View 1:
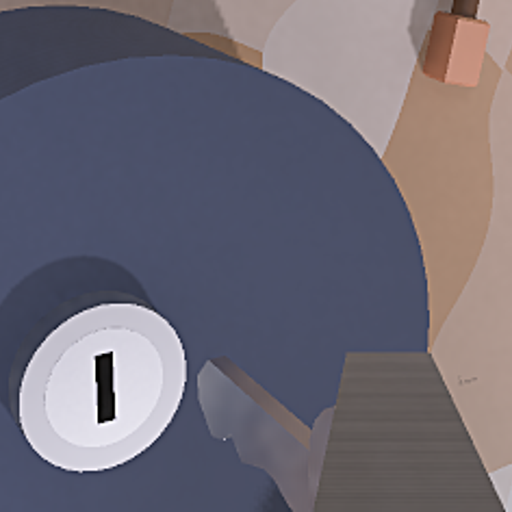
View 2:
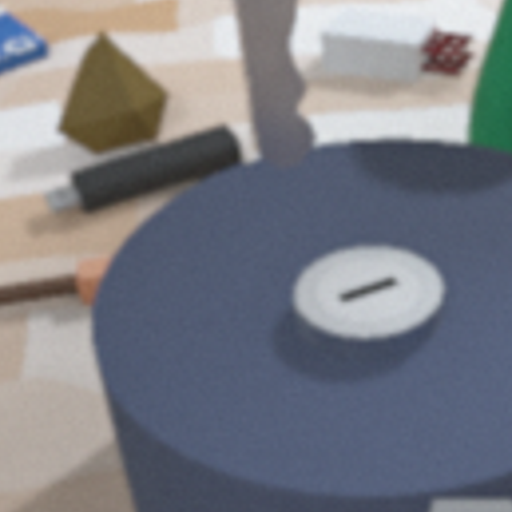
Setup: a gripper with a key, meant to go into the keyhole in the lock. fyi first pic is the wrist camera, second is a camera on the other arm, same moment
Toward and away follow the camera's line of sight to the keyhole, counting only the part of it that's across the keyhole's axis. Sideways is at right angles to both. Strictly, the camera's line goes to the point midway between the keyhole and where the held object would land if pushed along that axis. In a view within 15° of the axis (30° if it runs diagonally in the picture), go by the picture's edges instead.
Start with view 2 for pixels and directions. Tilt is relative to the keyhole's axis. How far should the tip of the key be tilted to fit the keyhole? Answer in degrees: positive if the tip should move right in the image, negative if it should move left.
-1.6°
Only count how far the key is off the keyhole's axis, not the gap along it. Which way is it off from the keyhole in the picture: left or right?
Left
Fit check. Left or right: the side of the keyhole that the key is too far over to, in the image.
Left
